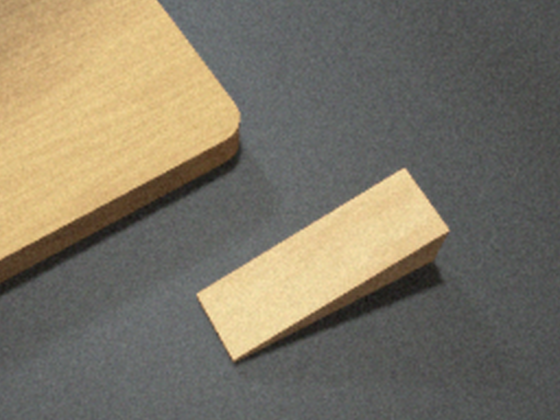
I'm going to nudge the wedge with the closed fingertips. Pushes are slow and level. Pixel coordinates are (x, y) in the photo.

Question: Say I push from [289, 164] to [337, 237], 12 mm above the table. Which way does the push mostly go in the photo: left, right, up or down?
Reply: down

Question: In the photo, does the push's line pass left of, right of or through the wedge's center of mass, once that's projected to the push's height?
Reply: Through it

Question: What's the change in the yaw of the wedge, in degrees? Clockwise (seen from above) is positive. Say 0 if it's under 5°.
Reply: 0
